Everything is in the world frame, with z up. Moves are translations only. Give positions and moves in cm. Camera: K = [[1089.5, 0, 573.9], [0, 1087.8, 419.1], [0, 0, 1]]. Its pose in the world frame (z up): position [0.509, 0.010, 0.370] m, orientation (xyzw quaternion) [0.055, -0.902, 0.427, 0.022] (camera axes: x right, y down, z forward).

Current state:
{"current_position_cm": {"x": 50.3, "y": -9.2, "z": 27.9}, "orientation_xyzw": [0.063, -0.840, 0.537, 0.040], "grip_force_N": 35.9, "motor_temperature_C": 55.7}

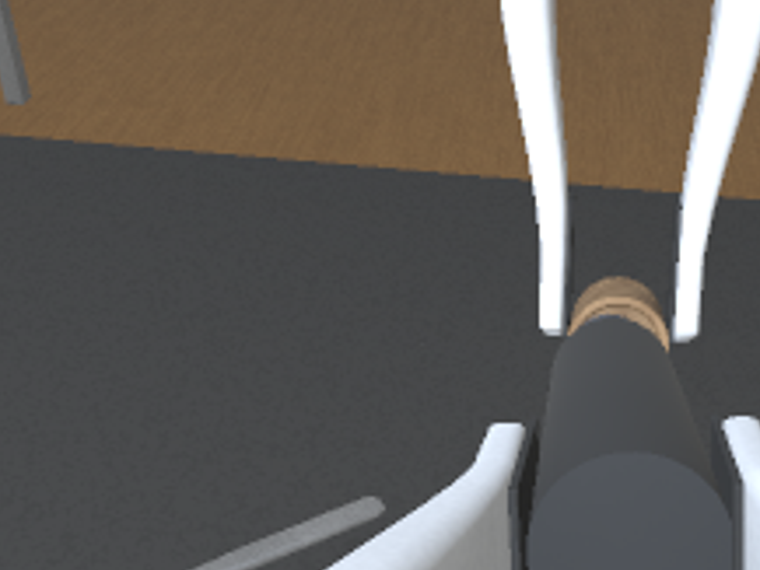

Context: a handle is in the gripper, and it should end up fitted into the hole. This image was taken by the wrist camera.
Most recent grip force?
35.9 N
